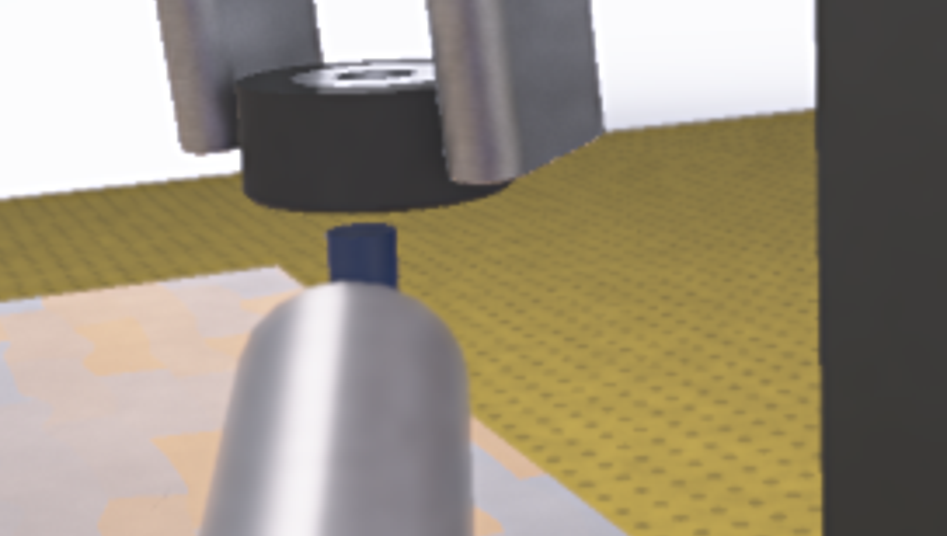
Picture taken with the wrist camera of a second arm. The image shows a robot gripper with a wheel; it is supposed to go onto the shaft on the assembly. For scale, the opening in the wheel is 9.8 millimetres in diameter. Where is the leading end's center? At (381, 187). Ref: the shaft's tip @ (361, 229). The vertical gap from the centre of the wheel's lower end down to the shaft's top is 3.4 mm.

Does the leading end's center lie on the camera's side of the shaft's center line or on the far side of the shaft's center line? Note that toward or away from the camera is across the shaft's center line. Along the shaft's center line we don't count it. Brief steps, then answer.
Leading end at (381, 187), shaft at (361, 229)
Gap along the axis ≈ 3.4 mm
Pushed straight on, it lands at (382, 216)
Its miss has a component of 12.4 px away from the camera
Scale that way ≈ 1.78 px/mm
Offset = 12.4 / 1.78 = 7.0 mm
Final answer: Far side
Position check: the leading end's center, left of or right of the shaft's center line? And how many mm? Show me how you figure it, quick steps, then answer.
Leading end at (381, 187), shaft at (361, 229)
Gap along the axis ≈ 3.4 mm
Pushed straight on, it lands at (382, 216)
Its miss has a component of 22.3 px right
Scale that way ≈ 8.74 px/mm
Offset = 22.3 / 8.74 = 2.6 mm
Final answer: Right, 2.6 mm
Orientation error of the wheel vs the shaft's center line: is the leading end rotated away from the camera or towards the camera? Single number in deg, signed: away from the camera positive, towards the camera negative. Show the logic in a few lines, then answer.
If it were straight, the wheel would be seen about 79° from end-on
It's seen about 79° from end-on
Its back end leans 79 - 79 = 0°
Final answer: 0
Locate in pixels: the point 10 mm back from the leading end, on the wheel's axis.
(376, 102)
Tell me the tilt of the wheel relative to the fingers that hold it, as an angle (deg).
7°
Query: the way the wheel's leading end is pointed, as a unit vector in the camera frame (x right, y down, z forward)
[0.04, 0.99, 0.15]
